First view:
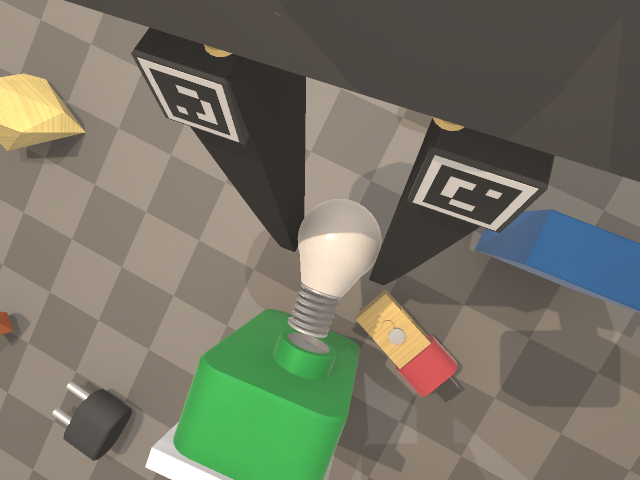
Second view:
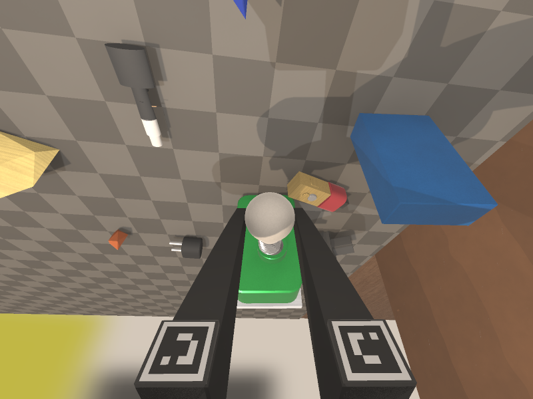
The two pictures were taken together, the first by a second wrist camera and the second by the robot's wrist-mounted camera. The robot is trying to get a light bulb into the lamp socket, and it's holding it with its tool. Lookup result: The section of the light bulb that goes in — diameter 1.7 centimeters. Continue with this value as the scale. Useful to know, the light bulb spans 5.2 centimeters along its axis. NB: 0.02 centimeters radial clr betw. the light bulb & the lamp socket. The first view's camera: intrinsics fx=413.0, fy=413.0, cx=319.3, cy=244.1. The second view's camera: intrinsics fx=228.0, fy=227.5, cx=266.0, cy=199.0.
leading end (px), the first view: (307, 329)
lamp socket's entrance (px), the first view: (308, 342)
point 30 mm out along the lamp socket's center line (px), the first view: (334, 272)
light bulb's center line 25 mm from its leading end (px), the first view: (329, 268)
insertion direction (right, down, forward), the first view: [-0.33, 0.94, 0.10]
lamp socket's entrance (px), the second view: (272, 244)
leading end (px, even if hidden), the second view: (269, 245)
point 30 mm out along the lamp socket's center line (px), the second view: (272, 224)
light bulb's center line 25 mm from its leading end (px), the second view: (269, 227)
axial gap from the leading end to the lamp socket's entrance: 5.7 mm
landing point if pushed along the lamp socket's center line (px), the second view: (269, 248)
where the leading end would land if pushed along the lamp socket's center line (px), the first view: (302, 342)

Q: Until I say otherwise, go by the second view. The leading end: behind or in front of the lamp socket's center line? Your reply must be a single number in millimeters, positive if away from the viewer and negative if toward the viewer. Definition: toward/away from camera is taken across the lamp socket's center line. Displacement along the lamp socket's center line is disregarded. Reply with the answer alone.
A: -3.1

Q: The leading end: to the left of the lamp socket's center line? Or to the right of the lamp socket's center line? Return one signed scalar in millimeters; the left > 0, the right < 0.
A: 2.0

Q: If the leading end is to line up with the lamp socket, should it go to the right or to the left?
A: right

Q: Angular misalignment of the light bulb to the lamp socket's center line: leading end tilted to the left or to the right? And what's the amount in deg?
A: 0°

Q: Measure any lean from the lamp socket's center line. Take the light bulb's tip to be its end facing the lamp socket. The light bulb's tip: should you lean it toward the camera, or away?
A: away

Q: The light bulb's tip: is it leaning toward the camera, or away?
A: toward

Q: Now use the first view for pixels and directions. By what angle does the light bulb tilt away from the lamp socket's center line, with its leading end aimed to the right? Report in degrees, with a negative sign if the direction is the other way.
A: 0

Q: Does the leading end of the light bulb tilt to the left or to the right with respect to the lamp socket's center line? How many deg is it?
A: 0°
